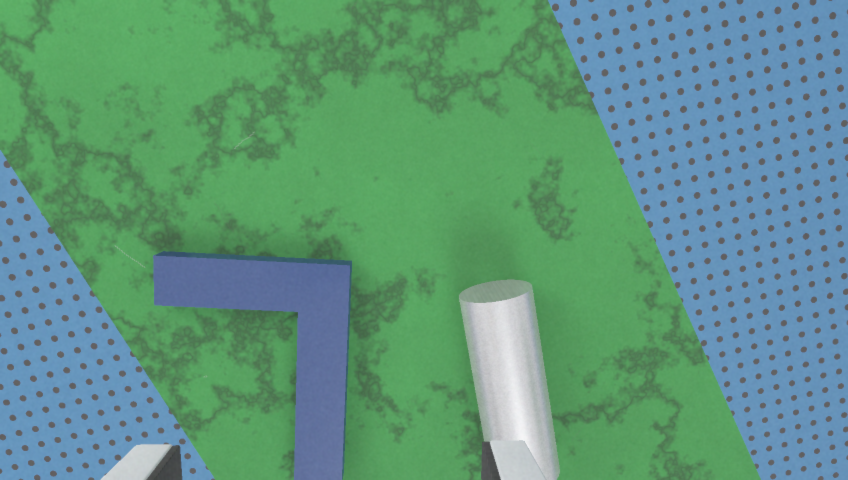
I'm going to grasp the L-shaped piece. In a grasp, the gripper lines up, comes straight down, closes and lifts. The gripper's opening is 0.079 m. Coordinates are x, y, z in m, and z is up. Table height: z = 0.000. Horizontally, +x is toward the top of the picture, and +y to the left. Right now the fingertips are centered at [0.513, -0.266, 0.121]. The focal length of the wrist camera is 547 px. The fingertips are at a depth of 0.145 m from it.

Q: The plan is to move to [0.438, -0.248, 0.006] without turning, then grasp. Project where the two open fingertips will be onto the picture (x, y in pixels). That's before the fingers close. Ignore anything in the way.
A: [249, 470] and [410, 468]

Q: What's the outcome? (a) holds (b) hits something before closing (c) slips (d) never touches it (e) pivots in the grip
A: a

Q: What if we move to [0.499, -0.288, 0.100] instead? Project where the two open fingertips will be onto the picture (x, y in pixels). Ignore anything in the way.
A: [286, 462] and [540, 459]

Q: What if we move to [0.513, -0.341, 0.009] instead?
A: [438, 322] and [604, 322]

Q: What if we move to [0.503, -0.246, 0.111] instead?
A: [129, 476] and [408, 472]

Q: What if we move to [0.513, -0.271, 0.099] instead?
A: [227, 421] and [487, 419]

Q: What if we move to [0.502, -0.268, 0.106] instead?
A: [213, 468] and [481, 464]

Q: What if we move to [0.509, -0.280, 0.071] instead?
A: [280, 392] and [501, 390]
